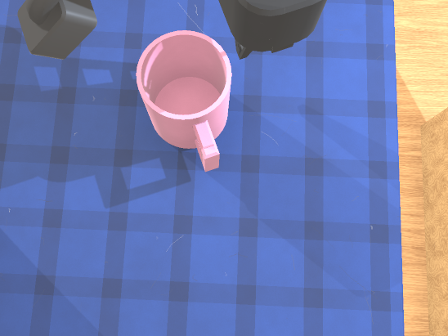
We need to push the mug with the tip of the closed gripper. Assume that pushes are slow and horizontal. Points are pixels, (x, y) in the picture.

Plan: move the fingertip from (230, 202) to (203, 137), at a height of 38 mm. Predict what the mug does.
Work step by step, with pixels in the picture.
In the picture, it goes mostly up.
The center of mass is at (189, 103).
The push's line passes through the center of mass.
Pushing up, through the center of mass, slides it with almost no turn.
Answer: It slides along with almost no turn.
